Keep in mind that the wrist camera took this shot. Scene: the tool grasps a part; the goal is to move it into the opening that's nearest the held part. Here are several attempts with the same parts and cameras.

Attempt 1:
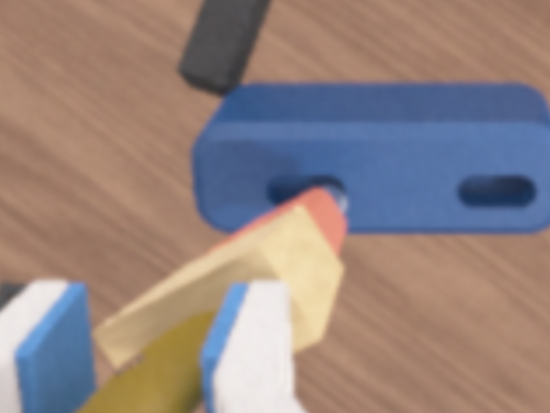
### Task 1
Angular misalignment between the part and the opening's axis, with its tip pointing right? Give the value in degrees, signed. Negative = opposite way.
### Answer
12
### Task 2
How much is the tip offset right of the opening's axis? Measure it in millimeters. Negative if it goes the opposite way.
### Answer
2
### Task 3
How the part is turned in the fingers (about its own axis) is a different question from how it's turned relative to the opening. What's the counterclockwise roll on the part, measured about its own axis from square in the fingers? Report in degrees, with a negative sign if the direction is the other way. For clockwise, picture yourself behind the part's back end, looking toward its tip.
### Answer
32

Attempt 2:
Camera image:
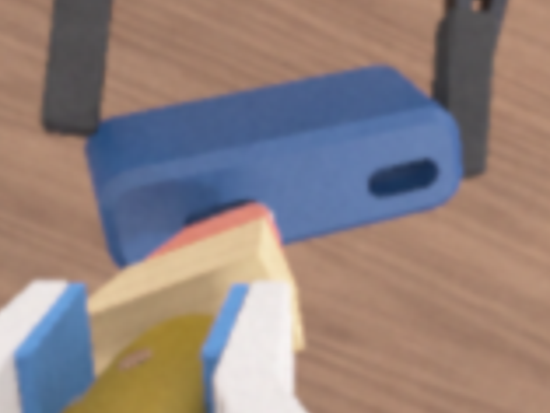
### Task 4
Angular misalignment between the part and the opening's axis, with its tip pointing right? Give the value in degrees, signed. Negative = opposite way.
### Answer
17
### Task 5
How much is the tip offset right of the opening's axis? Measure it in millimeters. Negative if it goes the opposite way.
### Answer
1
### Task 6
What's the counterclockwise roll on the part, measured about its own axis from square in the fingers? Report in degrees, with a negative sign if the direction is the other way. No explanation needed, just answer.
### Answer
21

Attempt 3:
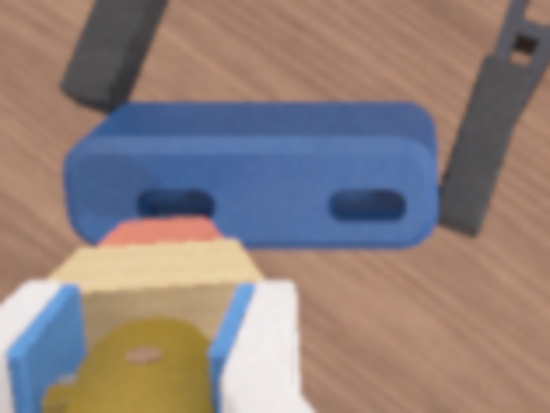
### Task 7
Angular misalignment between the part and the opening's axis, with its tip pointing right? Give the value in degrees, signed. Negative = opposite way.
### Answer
-11
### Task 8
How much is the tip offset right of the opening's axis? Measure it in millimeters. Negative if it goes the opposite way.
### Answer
0
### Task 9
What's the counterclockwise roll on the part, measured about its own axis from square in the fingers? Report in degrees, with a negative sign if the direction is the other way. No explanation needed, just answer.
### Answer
0
